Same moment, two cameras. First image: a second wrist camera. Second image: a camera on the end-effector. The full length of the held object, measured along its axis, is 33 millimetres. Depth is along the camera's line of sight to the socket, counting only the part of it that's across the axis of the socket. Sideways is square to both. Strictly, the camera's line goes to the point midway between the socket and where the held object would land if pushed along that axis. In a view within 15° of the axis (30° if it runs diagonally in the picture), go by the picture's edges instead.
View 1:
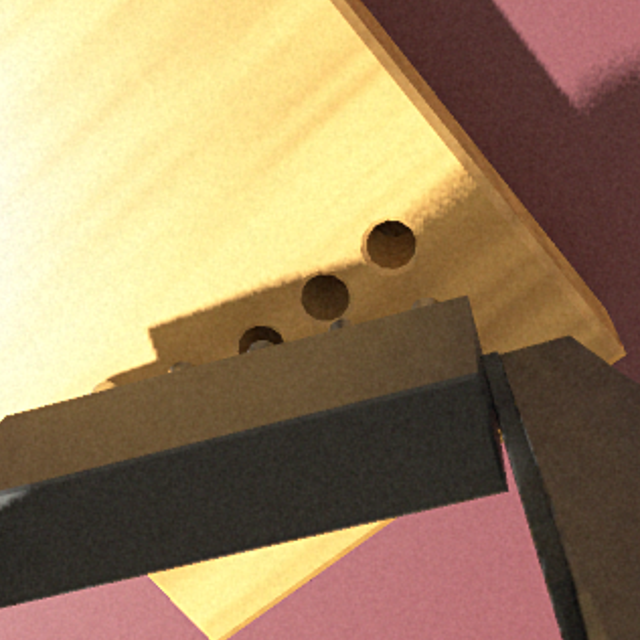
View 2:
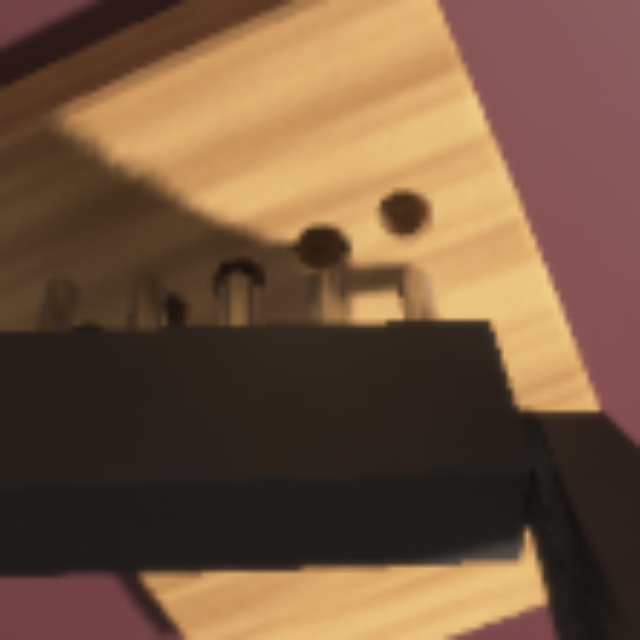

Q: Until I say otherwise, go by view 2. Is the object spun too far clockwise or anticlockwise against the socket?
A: clockwise
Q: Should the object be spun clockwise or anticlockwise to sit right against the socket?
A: anticlockwise
